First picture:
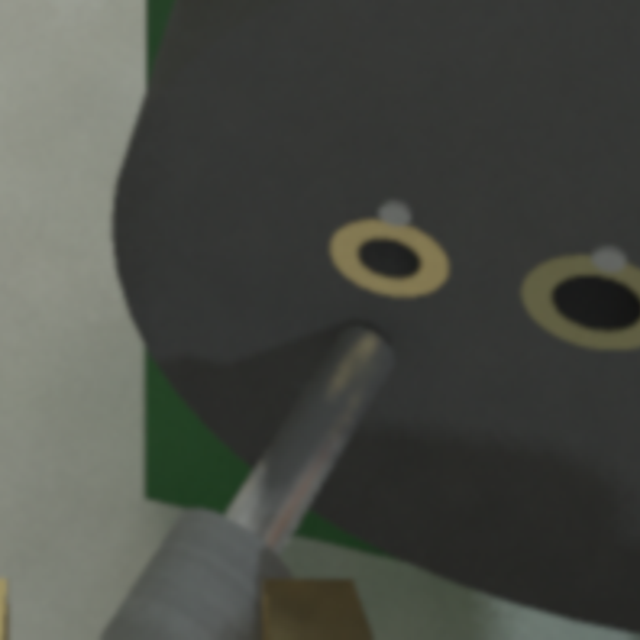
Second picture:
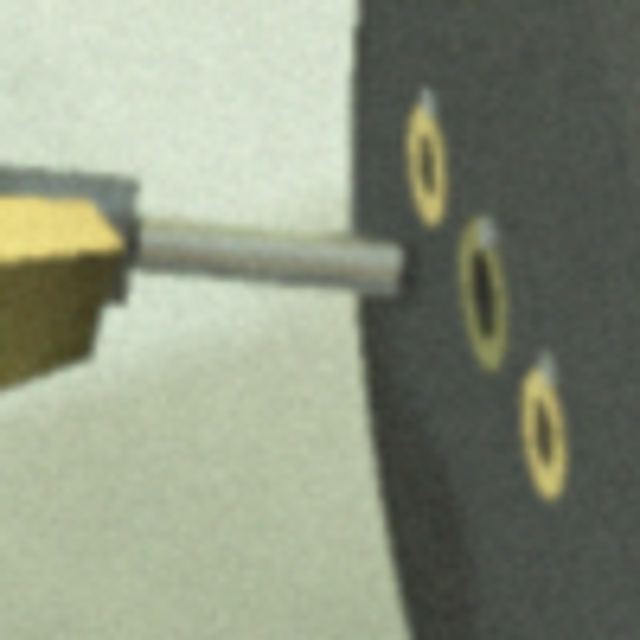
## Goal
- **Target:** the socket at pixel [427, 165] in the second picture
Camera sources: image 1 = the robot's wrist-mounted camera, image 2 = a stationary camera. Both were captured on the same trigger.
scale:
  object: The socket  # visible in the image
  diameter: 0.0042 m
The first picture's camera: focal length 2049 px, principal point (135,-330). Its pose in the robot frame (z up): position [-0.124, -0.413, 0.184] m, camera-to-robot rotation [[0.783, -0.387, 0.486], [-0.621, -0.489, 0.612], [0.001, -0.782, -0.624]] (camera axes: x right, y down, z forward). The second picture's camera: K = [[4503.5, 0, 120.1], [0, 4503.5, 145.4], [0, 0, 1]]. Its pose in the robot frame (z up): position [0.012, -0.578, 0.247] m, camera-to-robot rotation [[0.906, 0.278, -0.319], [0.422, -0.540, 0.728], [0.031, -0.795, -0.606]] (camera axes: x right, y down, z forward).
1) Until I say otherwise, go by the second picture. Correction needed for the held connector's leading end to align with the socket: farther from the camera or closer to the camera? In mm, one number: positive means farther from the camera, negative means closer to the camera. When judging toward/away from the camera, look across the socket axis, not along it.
-5.7
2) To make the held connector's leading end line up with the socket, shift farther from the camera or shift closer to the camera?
closer
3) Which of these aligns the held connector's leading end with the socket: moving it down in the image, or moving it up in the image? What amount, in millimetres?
6.4 mm up
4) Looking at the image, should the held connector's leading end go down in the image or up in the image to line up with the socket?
up
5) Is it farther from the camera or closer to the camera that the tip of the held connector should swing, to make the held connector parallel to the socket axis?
farther
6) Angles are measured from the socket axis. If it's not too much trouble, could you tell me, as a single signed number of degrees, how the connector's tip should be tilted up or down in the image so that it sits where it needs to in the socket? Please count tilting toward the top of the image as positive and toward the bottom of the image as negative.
+11°
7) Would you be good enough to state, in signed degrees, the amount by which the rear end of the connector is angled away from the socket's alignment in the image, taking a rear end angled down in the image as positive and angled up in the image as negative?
-11°
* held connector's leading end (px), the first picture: (372,341)
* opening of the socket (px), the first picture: (389,258)
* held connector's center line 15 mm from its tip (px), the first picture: (260,521)
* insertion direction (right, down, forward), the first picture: [0.25, -0.60, 0.76]
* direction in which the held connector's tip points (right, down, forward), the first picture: [0.54, -0.52, 0.66]
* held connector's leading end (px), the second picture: (407,267)
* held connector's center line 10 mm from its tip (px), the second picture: (254,253)
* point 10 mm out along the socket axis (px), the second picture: (275,181)
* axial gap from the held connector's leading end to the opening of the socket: 0.6 mm
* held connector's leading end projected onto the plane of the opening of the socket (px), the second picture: (416,266)
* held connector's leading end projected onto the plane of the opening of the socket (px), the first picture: (373,334)
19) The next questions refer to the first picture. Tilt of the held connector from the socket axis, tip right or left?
right
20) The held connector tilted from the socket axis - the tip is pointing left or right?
right
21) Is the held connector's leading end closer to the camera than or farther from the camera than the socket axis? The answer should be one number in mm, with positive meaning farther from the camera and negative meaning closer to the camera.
8.6
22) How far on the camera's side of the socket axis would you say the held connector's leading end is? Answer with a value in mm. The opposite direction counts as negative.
-8.6
